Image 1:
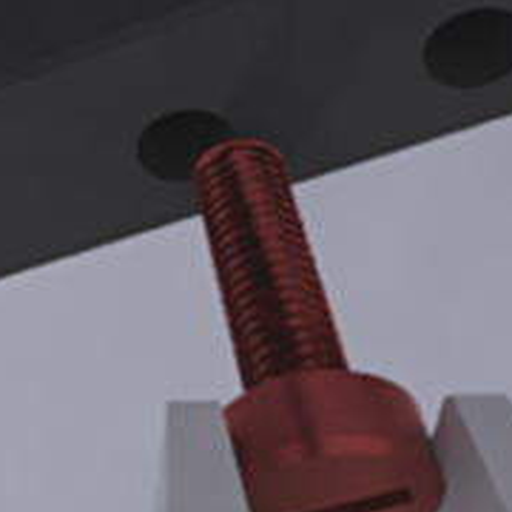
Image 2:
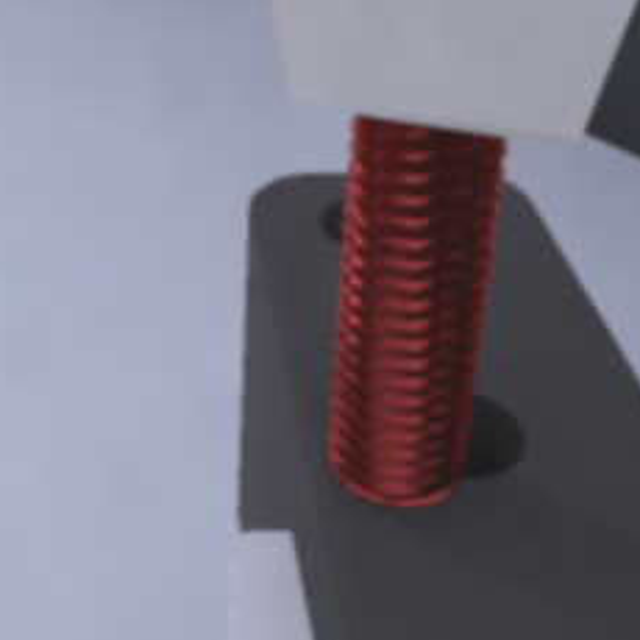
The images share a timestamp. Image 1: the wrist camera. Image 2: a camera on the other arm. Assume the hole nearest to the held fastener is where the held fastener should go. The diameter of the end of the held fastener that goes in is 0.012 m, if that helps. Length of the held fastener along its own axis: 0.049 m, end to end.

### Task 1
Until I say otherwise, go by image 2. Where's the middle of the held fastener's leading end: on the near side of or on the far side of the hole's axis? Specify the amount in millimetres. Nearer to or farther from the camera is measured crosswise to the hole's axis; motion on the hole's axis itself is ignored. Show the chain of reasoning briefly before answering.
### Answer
Image 2: tip at [394, 465], hole at [454, 431]
Image 1: tip at [237, 169], hole at [185, 146]
Let g be the gap along the axis, d the offset away from image 2's camera, and s the offset to the right in image 2
s ≈ -4.8 mm
In image 2 it looks -3.9 mm out along the axis: 0.78 g + 0.63 d + 0.01 s = -3.9
In image 1 it looks 5.7 mm across the axis (right is positive): -0.99 d + 0.13 s = 5.7
Solving: g = 0.2 mm, d = -6.4 mm
Final answer: near side, 6.4 mm
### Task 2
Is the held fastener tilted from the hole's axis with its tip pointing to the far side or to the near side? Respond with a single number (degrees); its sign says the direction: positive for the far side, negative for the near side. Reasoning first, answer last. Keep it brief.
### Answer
Tip at [394, 465]
30 mm back along its center line: [424, 175]
If it were straight, that would be at [425, 173]
The difference has a component of 2.2 px to the near side
At about 6.14 px/mm, that's 2.2 / 6.14 = 0.4 mm
Its tail end leans asin(0.4 / 30) = 1° that way, so its tip points to the far side
Final answer: 1
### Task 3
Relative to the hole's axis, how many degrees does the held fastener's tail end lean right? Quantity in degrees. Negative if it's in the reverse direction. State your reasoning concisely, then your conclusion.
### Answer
Tip at [394, 465]
30 mm back along its center line: [424, 175]
If it were straight, that would be at [425, 173]
The difference has a component of 0.6 px left
At about 13.23 px/mm, that's 0.6 / 13.23 = 0.0 mm
Its tail end leans asin(0.0 / 30) = 0° that way
Final answer: 0
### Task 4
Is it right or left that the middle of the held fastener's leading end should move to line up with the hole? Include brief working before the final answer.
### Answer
Tip at [394, 465], hole at [454, 431]
Gap along the axis ≈ 0.2 mm
Pushed straight in, it lands at [393, 466]
Its miss has a component of 55.7 px left
Scale that way ≈ 11.57 px/mm
Offset = 55.7 / 11.57 = 4.8 mm
Final answer: right
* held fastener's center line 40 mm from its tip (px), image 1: [311, 434]
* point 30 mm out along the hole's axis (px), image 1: [227, 333]
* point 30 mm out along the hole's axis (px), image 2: [492, 145]
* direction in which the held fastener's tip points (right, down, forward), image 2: [0.05, 0.88, 0.48]
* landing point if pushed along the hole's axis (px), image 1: [236, 168]
